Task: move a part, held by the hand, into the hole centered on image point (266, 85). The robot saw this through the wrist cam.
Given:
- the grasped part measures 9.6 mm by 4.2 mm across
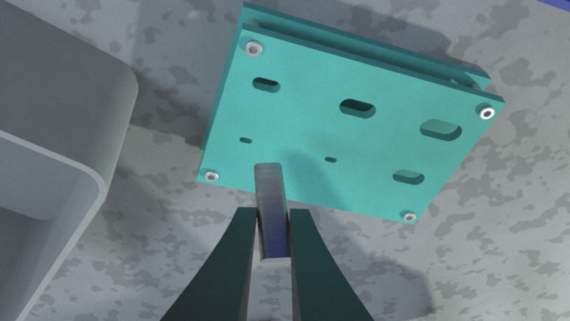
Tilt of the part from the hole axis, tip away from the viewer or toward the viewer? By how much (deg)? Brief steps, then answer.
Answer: If it were straight, the part would be seen about 43° from end-on
It's seen about 43° from end-on
Its back end leans 43 - 43 = 0°
Answer: 0°
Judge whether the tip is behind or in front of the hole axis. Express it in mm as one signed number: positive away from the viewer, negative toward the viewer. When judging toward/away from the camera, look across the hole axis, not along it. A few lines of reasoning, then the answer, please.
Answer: Tip at x=267, y=167, hole at x=266, y=85
Gap along the axis ≈ 31.2 mm
Pushed straight in, it lands at x=266, y=111
Its miss has a component of 26.0 px away from the viewer
Scale that way ≈ 2.2 px/mm
Offset = 26.0 / 2.2 = 11.8 mm
Answer: 11.8
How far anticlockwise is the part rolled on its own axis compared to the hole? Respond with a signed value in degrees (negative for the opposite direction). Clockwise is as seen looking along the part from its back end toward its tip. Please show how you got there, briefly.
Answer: Across its tip, its midline runs from x=253, y=167 to x=281, y=166
Matched to the hole, that would run from x=254, y=164 to x=281, y=169
So it's rolled about 16° anticlockwise
Answer: 16
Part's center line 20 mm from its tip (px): x=272, y=211
